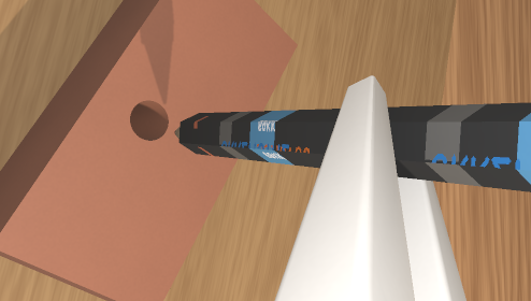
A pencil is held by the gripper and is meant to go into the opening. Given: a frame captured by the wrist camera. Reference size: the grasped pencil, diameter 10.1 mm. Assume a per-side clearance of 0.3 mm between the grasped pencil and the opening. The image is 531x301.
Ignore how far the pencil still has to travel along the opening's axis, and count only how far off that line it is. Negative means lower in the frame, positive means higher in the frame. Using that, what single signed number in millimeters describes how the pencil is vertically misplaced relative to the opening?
-3.7 mm

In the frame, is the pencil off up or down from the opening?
down

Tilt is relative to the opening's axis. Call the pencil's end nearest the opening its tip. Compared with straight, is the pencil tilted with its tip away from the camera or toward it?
It's tilted with its tip away from the camera.

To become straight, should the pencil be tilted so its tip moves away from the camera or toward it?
It should be tilted so its tip moves toward the camera.

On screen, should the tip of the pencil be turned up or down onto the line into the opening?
down

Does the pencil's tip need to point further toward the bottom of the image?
Yes

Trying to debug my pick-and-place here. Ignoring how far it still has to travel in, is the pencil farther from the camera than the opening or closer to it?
Farther

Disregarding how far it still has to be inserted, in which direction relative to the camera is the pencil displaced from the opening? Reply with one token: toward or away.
away
